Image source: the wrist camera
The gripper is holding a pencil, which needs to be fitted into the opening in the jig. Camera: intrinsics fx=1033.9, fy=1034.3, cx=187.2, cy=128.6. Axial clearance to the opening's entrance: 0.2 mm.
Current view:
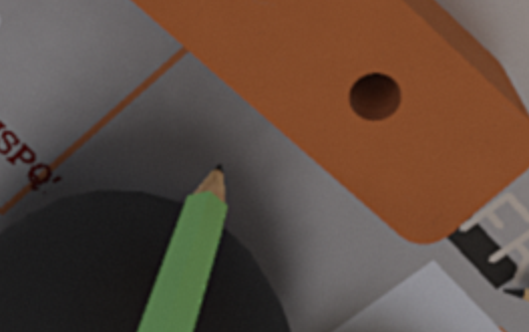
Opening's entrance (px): (375, 97)
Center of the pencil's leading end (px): (220, 165)
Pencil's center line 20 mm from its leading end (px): (201, 221)
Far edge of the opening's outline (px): (374, 121)
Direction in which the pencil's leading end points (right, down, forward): [0.17, -0.40, 0.90]
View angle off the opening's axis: 22.1°
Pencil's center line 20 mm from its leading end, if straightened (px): (212, 222)
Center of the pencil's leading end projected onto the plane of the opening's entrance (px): (220, 165)

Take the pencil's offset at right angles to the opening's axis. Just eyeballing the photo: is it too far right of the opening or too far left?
It's too far left.

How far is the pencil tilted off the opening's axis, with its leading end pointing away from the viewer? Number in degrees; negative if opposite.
0.0

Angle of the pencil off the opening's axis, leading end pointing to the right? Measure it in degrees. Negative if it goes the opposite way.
+4.5

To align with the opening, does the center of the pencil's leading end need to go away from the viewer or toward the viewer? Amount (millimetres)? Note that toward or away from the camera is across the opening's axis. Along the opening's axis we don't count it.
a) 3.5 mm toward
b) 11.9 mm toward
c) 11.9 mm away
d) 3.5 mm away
b

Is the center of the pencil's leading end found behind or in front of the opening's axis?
Behind
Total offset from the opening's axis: 28.4 mm
